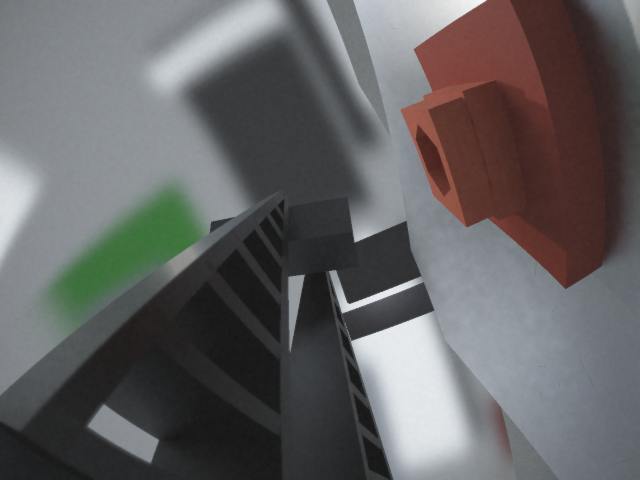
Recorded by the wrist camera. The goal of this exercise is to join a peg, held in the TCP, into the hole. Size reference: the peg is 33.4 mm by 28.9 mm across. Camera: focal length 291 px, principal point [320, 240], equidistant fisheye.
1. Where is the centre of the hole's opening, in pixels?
[432, 161]
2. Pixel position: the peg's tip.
[352, 231]
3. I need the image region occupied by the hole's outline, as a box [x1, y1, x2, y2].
[415, 125, 449, 196]
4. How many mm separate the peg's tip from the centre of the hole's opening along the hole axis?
43 mm
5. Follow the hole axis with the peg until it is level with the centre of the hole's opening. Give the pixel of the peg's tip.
[443, 192]
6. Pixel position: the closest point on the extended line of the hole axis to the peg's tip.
[339, 201]
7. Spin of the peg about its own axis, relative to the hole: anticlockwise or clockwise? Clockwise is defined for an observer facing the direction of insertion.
Clockwise
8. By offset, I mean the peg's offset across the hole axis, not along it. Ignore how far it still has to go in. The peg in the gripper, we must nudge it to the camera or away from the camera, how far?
To the camera, 3 mm.
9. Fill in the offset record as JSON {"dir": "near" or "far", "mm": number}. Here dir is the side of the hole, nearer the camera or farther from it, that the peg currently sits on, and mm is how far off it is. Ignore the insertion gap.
{"dir": "far", "mm": 3}
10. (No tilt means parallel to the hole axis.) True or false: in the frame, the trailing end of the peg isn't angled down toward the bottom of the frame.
True
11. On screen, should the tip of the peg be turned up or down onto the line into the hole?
up
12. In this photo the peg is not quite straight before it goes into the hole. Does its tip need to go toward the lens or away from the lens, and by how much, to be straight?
Toward the lens, 5°
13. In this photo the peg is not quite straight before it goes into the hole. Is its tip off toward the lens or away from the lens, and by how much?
Away from the lens, 5°
